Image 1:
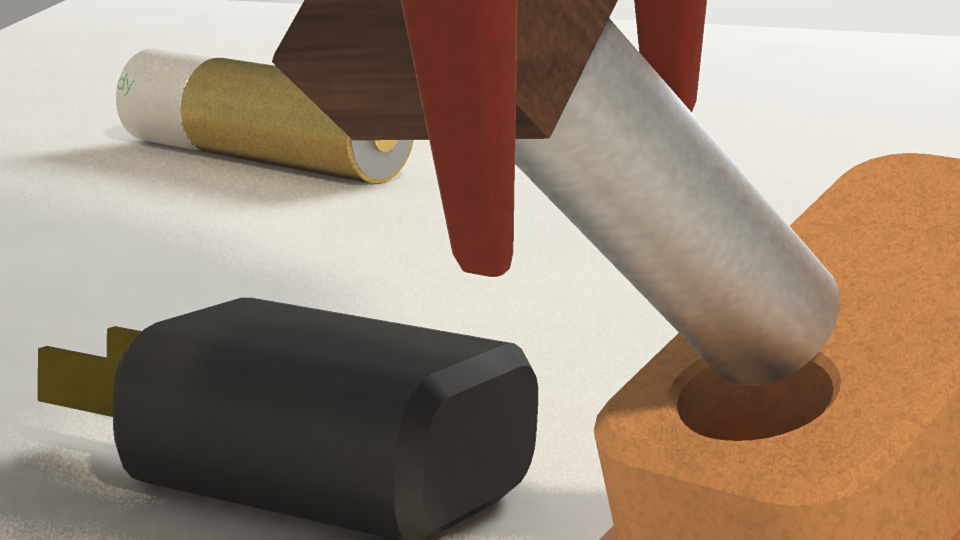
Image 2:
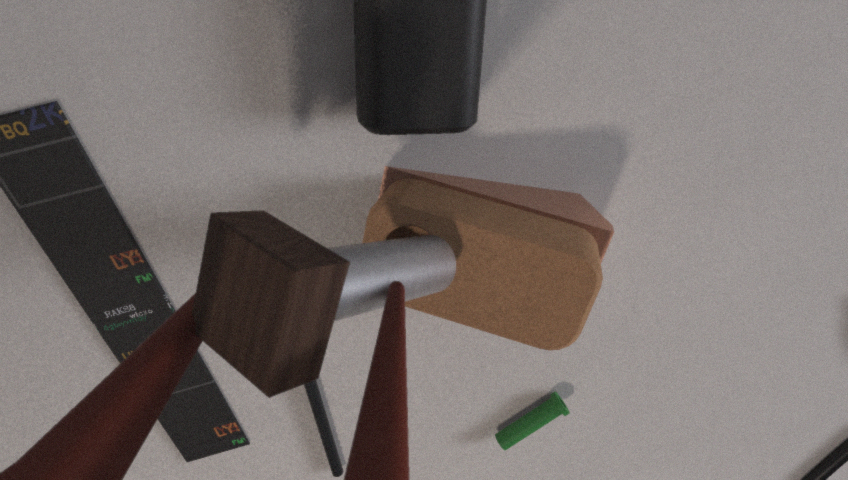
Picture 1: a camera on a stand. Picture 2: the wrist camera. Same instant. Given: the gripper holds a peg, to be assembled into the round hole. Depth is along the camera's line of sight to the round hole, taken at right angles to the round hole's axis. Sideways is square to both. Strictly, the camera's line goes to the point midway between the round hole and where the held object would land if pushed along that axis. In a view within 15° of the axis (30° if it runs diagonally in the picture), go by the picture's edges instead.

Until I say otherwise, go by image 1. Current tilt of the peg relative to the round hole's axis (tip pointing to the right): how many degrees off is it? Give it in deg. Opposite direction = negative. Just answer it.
24

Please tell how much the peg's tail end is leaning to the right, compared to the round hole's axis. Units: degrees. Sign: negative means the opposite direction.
-24
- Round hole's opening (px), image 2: (410, 253)
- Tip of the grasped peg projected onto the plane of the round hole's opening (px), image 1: (778, 353)

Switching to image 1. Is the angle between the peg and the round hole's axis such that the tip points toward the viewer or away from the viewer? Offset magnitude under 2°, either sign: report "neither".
Away

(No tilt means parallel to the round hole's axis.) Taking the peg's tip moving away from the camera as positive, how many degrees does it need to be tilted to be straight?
-16°
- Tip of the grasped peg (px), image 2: (431, 263)
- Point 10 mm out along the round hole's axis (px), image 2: (400, 271)

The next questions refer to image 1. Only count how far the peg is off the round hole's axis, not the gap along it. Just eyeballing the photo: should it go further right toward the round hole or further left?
It should go further left.

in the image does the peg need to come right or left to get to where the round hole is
left
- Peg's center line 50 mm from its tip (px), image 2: (276, 295)
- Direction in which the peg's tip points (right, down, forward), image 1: [0.58, 0.55, 0.60]
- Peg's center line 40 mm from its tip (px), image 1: (547, 76)
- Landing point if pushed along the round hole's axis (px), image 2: (434, 257)
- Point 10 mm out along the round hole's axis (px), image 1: (738, 303)
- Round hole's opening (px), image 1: (753, 389)
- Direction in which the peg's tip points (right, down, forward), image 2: [0.57, -0.08, 0.82]
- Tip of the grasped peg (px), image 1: (773, 322)

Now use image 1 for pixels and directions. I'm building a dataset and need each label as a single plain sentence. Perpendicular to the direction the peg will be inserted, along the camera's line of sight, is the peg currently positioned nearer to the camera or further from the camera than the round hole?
It is positioned further from the camera.

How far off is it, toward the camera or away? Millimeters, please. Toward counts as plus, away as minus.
-5.8 mm
